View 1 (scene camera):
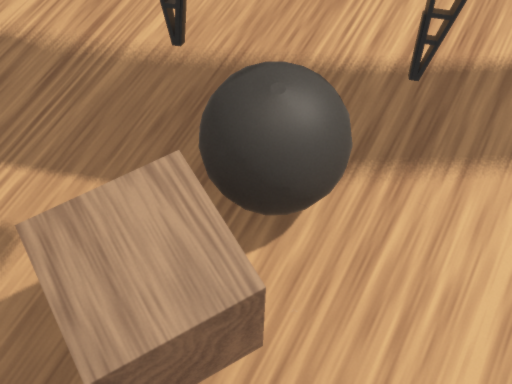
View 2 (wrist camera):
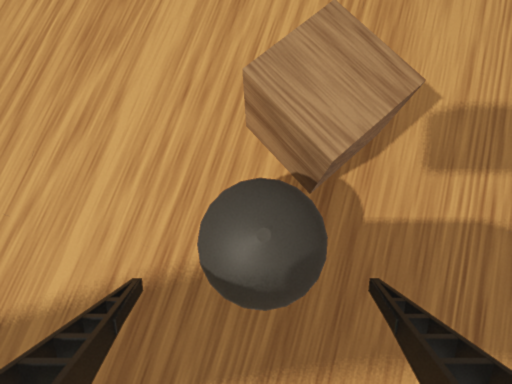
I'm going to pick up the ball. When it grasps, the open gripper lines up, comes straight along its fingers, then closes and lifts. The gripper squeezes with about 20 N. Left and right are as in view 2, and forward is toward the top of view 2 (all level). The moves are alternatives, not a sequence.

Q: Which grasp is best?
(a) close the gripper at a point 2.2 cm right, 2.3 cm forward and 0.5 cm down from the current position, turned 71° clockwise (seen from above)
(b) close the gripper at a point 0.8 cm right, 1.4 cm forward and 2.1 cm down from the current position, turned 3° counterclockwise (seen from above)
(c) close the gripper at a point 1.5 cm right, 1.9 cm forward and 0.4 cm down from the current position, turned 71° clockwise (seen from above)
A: (b)
